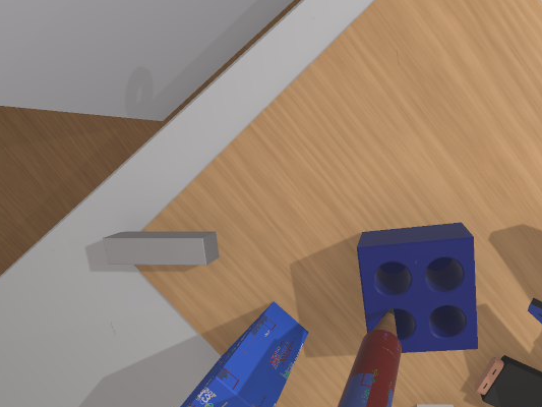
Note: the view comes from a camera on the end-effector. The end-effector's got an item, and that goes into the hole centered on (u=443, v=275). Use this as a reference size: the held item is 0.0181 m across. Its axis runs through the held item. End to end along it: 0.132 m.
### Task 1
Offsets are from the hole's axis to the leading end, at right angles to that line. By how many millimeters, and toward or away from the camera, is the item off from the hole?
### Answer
14.4 mm away from the camera.
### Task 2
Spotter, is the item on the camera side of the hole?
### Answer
No
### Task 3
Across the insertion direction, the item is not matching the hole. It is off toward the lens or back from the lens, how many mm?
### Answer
Back from the lens, 14.4 mm.
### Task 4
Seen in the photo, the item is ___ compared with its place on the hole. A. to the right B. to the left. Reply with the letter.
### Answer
B
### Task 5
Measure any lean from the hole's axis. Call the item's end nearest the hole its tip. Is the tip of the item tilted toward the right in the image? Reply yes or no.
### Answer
yes
